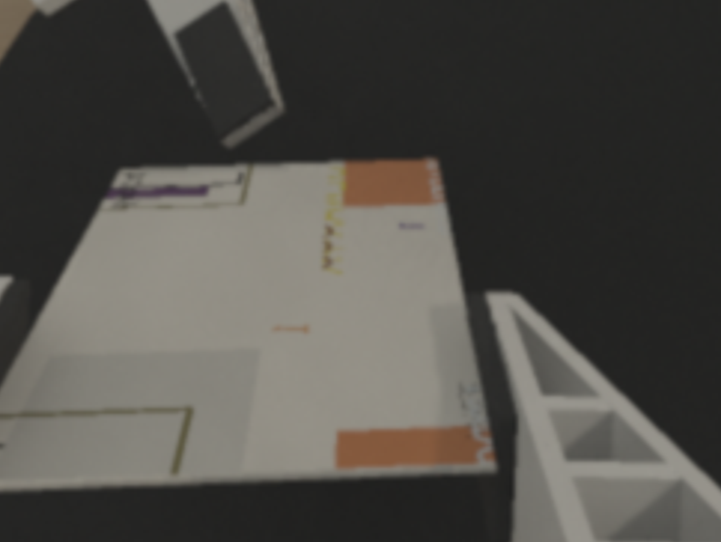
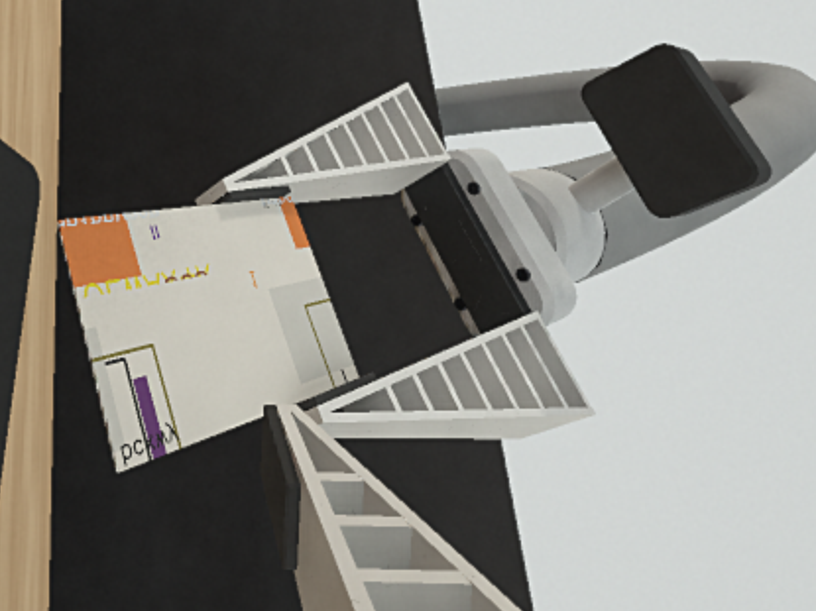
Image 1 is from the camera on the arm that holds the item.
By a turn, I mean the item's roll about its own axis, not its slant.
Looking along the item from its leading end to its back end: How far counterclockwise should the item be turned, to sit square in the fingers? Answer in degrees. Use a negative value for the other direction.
4
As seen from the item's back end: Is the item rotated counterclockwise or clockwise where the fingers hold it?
Counterclockwise
